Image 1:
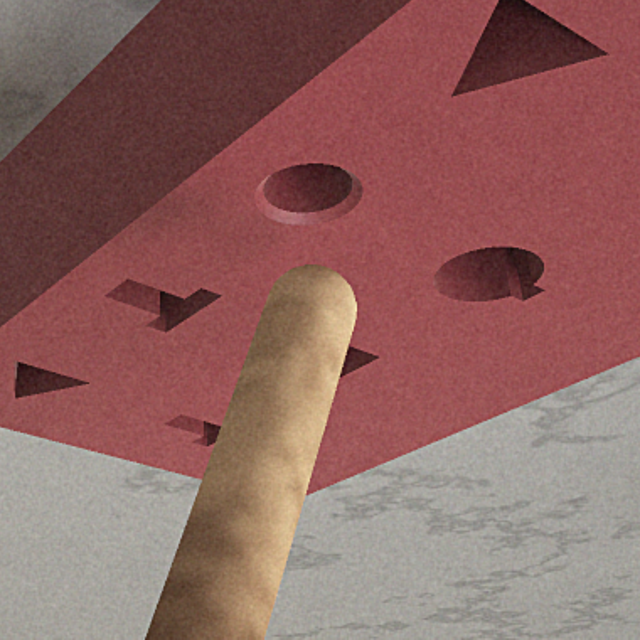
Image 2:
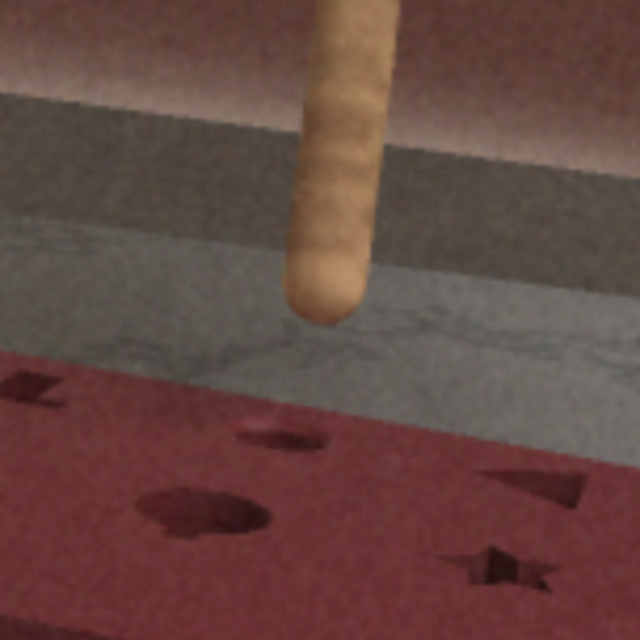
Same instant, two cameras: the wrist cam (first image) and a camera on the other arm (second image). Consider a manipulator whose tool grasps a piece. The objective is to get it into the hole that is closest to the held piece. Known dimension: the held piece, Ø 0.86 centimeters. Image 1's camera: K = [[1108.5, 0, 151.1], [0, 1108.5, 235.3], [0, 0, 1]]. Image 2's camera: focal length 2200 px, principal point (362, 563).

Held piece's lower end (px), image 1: (321, 277)
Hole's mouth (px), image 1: (308, 195)
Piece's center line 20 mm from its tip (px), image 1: (267, 445)
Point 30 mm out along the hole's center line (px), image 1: (333, 465)
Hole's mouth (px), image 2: (279, 434)
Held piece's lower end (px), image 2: (319, 323)
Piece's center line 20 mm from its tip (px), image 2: (343, 129)
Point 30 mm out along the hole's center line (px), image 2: (314, 142)
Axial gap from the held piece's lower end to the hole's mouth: 12 mm
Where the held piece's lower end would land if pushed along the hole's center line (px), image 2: (305, 434)
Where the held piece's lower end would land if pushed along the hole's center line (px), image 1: (312, 179)

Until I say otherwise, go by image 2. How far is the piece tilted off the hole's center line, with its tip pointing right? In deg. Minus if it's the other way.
0.0

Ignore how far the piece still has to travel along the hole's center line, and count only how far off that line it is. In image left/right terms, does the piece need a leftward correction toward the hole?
Yes

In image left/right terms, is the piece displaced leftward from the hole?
No

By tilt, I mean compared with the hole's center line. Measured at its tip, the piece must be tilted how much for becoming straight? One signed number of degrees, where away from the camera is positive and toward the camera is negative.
+21.1°

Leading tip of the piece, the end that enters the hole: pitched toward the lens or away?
Toward the lens

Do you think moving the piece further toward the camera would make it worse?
No

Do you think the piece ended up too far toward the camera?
No
